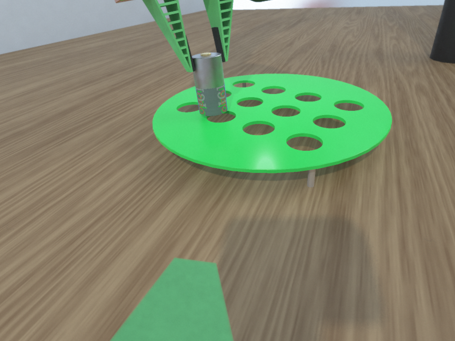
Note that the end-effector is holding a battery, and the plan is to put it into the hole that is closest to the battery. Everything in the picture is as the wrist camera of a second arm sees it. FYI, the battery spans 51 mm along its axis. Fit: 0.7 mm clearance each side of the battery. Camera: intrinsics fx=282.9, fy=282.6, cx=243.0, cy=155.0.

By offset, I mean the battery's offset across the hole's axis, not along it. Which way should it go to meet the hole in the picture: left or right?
Right
